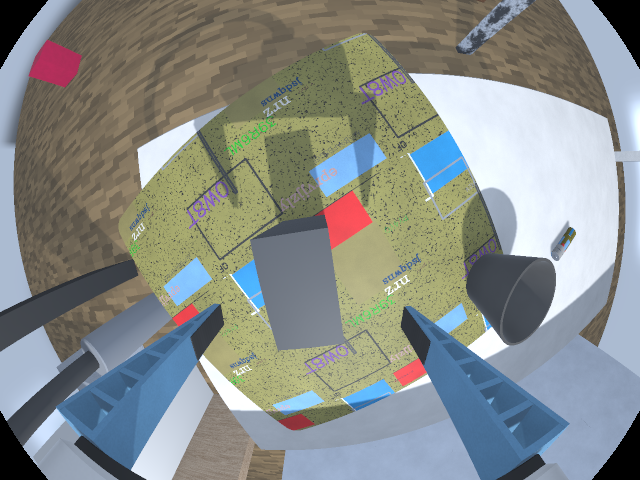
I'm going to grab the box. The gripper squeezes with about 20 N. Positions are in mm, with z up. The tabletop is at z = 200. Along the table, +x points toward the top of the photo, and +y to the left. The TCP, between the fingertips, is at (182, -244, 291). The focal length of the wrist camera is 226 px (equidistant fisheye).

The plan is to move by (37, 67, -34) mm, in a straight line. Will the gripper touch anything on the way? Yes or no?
Yes
